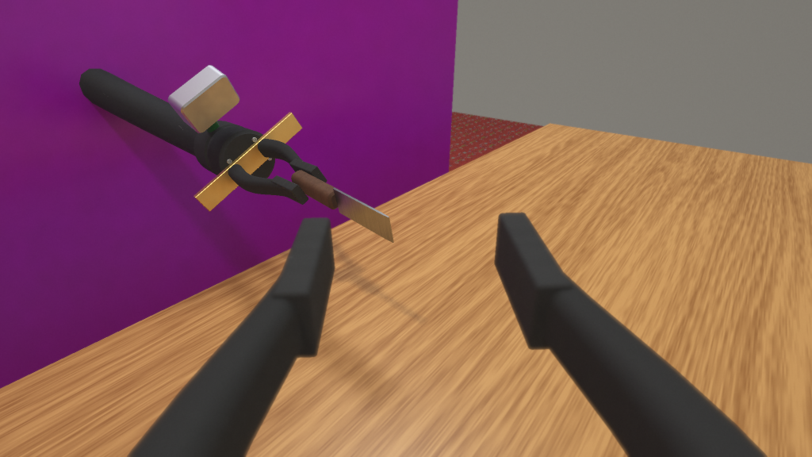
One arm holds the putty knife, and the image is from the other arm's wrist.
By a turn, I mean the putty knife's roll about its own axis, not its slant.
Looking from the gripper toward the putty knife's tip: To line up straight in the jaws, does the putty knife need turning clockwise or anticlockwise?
clockwise
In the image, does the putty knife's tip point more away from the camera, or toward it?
toward
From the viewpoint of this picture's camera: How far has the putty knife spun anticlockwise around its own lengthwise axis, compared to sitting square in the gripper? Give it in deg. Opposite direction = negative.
-16
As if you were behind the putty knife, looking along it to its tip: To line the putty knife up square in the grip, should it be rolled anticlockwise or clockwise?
clockwise
